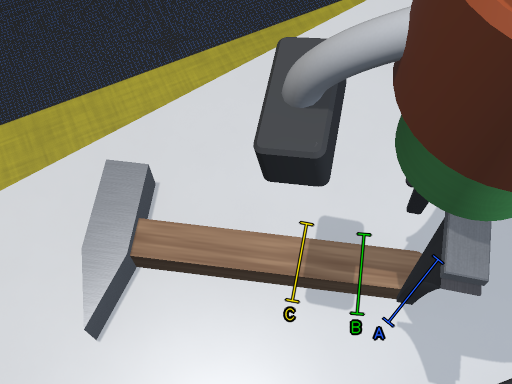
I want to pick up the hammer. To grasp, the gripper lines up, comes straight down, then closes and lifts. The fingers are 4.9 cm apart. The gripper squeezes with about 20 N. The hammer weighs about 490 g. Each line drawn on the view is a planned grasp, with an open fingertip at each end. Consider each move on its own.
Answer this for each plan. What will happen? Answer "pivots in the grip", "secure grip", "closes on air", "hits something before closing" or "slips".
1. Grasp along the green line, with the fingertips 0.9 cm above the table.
pivots in the grip
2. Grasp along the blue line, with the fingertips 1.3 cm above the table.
slips
